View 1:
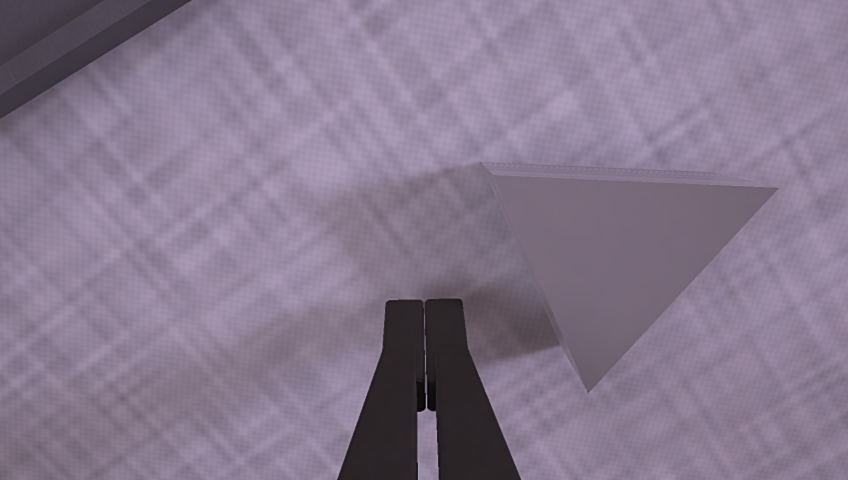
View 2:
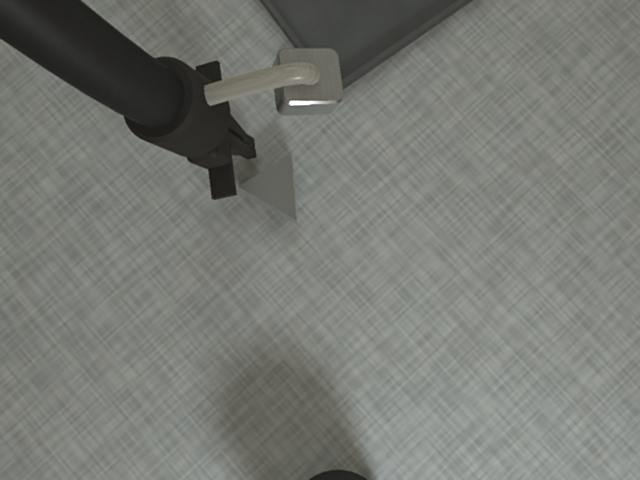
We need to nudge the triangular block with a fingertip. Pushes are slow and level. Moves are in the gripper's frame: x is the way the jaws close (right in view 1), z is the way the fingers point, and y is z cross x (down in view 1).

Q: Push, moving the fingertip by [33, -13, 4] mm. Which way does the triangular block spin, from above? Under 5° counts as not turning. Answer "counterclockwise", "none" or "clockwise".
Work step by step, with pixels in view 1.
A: The push goes from [424, 313] to [564, 254].
In view 1, it goes mostly right.
The center of mass is at [600, 242]. Projected to the push's height, it's at [596, 239].
The push's line passes through the center of mass.
Pushing right, through the center of mass, slides it with almost no turn.
Answer: none

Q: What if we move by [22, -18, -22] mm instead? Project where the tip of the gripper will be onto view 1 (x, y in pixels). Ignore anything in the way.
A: [542, 308]

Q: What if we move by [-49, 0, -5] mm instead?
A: [213, 333]

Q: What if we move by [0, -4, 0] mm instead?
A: [422, 301]

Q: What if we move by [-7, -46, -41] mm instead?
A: [367, 241]

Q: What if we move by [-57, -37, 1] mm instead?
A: [142, 176]
